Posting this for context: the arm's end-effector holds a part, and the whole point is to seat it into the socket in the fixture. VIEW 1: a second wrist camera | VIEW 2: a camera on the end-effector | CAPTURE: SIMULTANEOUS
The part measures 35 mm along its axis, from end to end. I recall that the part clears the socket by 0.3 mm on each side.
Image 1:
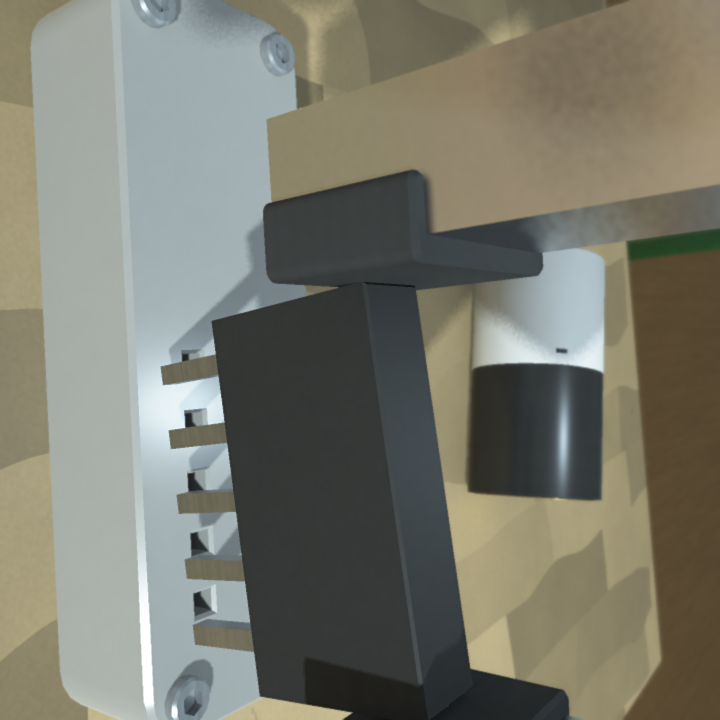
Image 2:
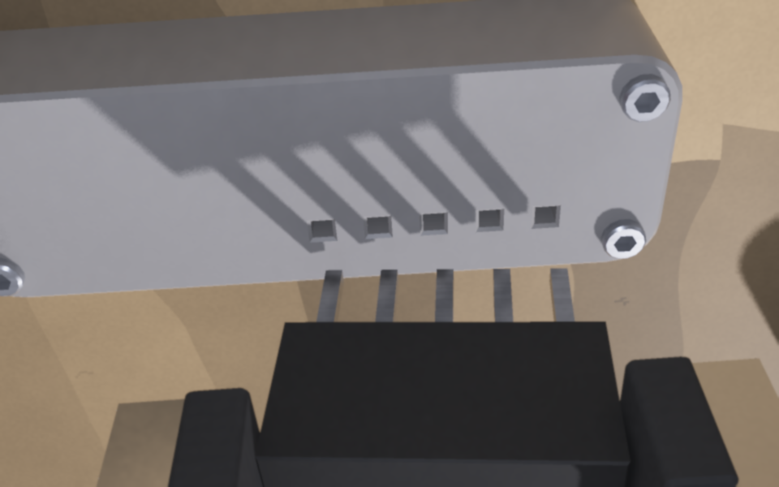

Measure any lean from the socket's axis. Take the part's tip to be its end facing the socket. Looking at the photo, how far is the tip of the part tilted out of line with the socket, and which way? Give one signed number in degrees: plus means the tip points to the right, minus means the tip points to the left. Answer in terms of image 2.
6°

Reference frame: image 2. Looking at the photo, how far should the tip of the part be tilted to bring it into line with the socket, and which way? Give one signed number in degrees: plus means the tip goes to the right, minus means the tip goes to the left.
-6°

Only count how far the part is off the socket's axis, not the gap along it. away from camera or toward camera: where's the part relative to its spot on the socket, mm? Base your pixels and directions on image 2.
away from camera, 6.2 mm

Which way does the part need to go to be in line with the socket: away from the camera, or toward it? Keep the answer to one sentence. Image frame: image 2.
It needs to go toward the camera.

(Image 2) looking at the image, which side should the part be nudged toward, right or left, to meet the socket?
left

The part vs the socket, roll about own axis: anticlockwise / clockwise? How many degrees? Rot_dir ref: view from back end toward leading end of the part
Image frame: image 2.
anticlockwise, 1 degree

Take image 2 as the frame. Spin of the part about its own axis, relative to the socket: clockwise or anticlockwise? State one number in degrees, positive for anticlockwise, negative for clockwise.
1

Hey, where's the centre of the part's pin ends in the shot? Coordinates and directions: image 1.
[185, 502]

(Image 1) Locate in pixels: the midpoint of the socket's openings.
[199, 483]

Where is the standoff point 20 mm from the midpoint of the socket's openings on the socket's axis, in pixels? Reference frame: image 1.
[311, 492]

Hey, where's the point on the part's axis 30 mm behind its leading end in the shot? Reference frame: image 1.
[377, 493]

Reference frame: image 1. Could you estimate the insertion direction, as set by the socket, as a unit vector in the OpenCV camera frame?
[-0.79, 0.04, 0.61]

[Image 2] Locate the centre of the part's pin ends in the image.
[445, 275]

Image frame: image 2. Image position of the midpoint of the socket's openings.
[433, 224]

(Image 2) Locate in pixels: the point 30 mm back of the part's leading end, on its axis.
[440, 446]

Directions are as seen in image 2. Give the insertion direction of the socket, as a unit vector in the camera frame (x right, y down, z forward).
[-0.03, -0.63, 0.77]

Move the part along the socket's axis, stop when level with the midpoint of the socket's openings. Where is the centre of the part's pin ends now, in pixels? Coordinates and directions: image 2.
[442, 256]

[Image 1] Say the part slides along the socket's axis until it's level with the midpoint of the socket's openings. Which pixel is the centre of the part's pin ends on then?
[163, 500]
